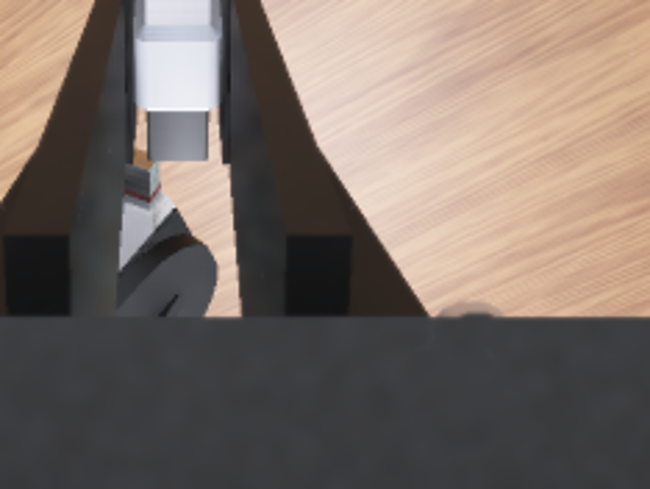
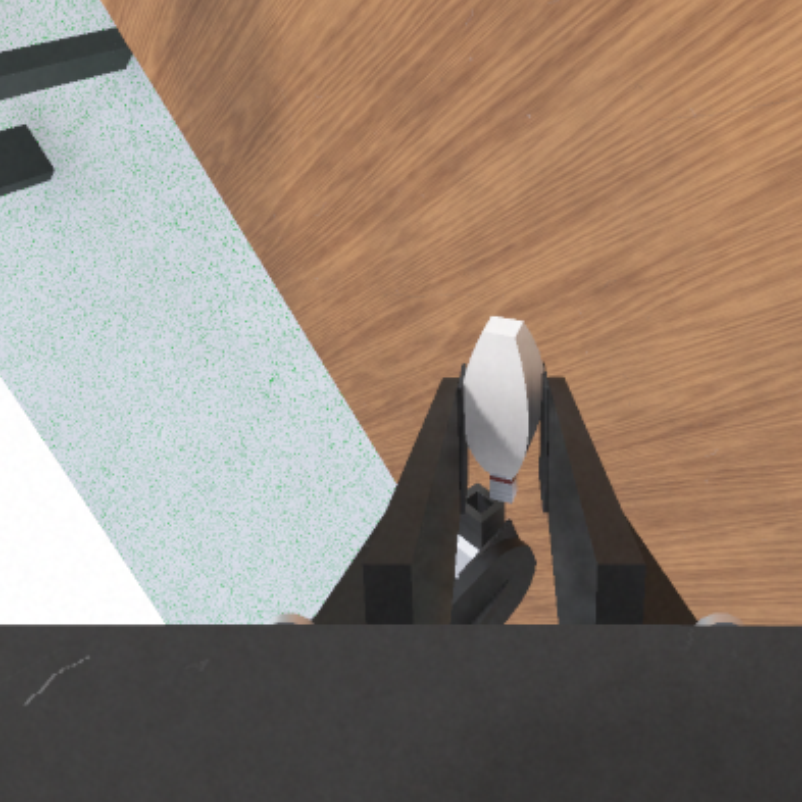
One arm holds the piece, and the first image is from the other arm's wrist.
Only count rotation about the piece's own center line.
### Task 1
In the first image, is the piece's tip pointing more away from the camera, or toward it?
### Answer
Toward

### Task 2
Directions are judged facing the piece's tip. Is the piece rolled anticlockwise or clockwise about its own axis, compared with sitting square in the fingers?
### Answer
Anticlockwise
